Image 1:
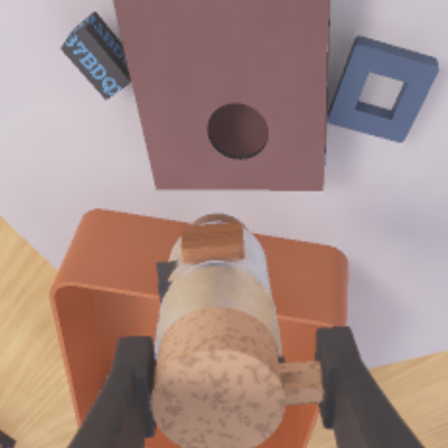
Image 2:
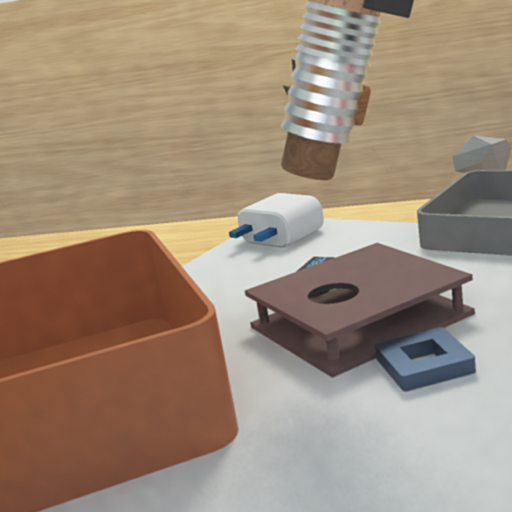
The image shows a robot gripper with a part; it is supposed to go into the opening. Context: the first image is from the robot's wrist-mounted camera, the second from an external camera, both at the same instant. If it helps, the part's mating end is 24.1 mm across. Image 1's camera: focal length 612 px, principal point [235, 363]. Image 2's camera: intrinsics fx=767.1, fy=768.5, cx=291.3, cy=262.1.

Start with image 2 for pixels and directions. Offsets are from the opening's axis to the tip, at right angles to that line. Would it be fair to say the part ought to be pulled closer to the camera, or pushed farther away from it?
pushed
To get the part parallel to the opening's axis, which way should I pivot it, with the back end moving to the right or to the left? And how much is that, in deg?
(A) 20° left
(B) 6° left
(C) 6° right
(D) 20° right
A
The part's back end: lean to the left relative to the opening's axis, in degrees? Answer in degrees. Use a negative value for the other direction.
-20
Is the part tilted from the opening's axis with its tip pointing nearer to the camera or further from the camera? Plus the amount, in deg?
0°
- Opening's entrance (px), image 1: [237, 132]
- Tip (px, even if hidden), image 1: [217, 245]
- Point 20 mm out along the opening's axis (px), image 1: [230, 162]
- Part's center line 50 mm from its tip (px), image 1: [218, 319]
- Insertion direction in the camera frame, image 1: [0.13, -0.79, 0.60]
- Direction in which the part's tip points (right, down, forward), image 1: [-0.03, -0.56, 0.83]
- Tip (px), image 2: [307, 172]
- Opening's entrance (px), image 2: [333, 293]
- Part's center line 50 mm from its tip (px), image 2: [332, 57]
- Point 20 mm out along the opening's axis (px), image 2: [328, 253]
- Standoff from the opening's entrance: 60.4 mm
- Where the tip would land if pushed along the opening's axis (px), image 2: [324, 296]
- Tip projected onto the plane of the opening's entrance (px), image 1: [239, 144]
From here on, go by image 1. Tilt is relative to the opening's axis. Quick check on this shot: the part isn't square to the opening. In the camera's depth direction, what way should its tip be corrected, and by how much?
Toward the camera, 20°
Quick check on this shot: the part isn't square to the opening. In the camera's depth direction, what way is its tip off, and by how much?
Away from the camera, 20°
